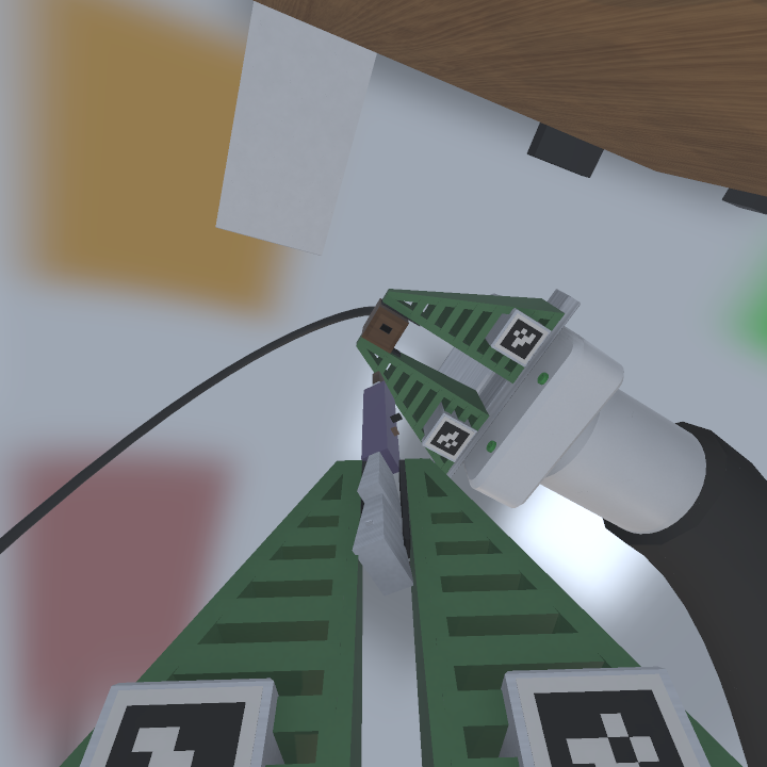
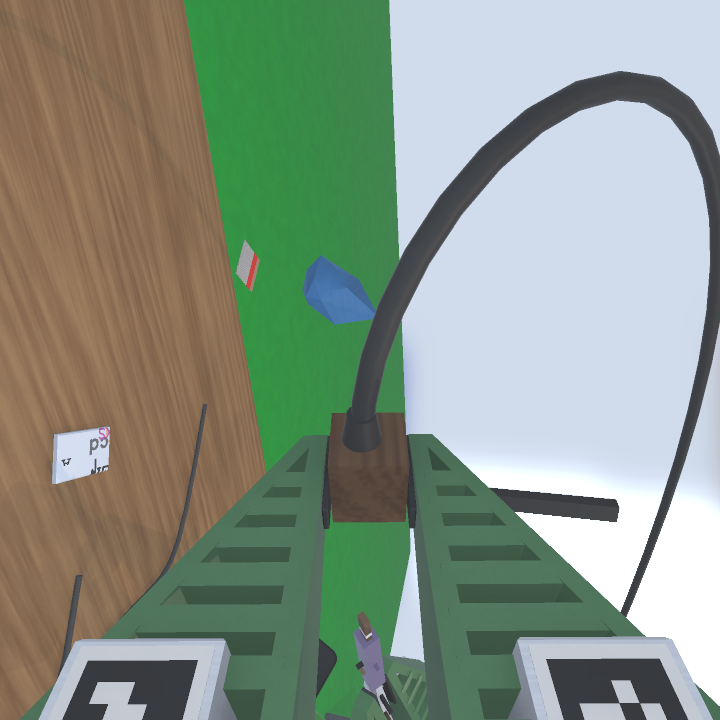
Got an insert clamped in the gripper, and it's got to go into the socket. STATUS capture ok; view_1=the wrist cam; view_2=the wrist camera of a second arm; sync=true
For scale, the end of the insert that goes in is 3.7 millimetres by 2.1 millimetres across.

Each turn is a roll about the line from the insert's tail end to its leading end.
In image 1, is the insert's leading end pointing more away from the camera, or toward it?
away
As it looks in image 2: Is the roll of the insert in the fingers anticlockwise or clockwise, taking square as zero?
clockwise
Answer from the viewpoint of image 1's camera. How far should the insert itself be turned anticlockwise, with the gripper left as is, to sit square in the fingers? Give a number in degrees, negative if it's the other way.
-24.8
